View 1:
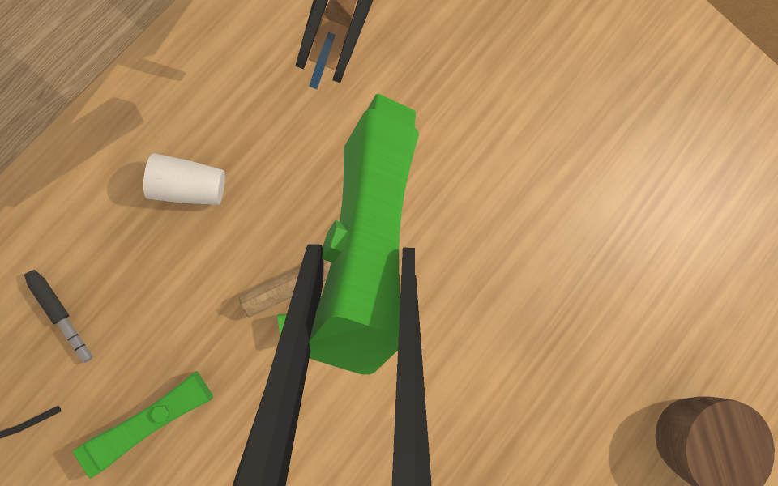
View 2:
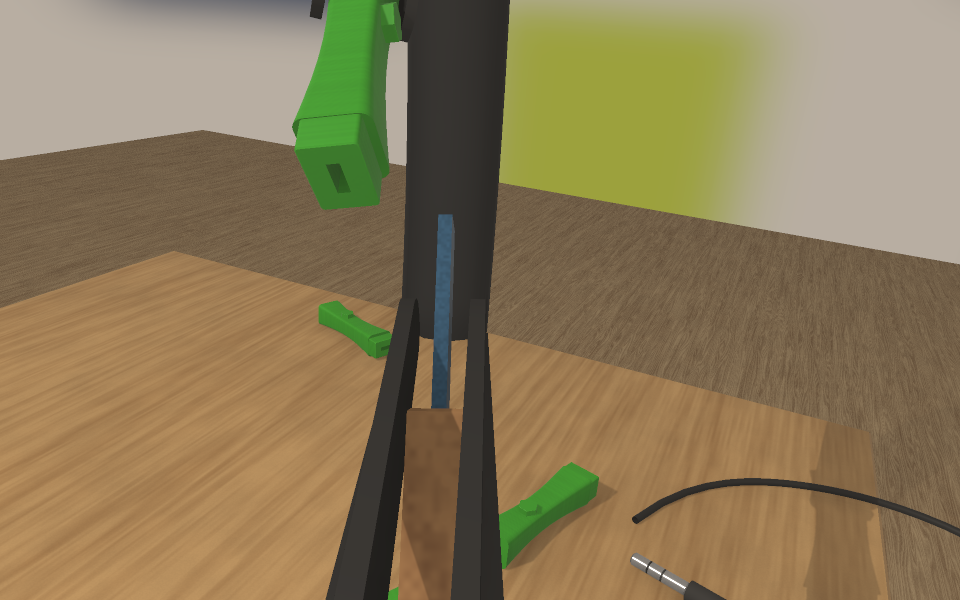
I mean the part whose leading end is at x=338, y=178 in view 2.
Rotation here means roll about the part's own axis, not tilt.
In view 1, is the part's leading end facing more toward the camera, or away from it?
away

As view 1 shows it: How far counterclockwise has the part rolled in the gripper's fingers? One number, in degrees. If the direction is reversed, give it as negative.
-26

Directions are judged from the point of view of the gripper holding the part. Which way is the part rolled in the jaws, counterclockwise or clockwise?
clockwise
